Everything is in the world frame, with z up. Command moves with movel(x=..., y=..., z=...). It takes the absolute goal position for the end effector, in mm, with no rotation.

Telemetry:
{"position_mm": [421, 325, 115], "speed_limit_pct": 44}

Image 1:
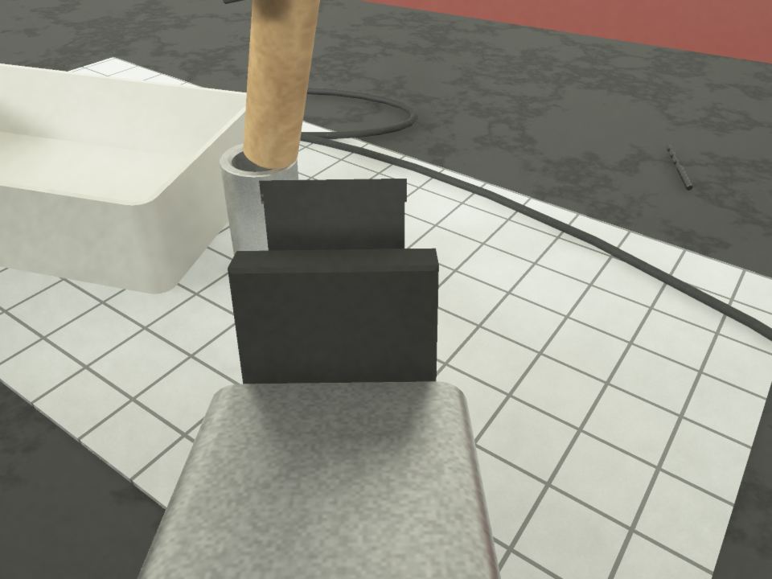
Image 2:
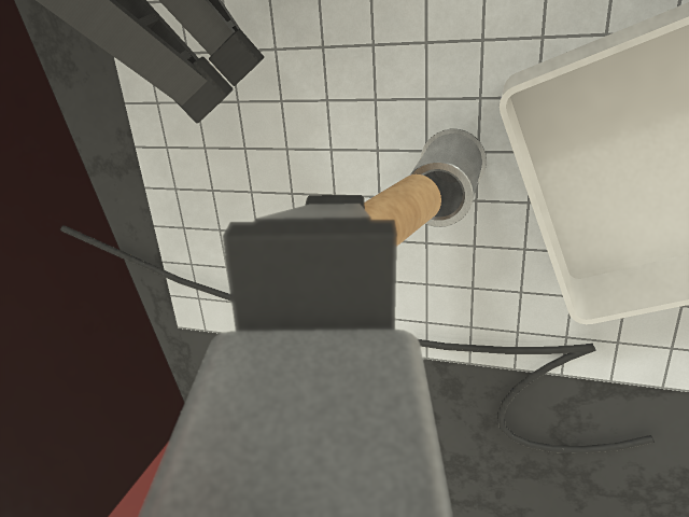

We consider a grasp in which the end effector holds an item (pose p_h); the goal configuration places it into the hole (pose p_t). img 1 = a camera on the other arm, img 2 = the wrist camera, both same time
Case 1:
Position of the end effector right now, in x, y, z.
[421, 325, 115]
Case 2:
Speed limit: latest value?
44%
